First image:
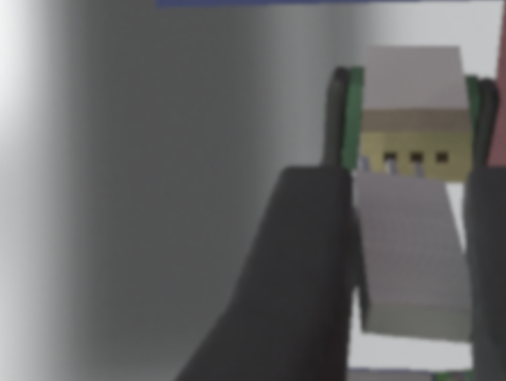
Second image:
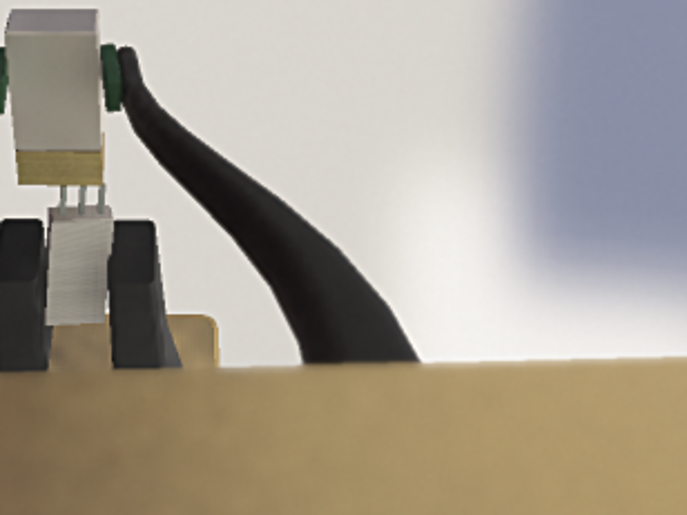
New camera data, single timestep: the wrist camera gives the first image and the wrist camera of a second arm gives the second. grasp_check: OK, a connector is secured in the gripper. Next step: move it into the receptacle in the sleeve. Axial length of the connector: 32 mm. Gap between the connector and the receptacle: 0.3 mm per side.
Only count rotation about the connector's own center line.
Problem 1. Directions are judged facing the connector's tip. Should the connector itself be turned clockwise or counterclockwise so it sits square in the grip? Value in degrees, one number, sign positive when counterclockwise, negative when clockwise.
-12
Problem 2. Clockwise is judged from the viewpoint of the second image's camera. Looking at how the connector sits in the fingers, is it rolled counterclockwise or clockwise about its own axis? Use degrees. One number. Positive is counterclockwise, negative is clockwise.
12
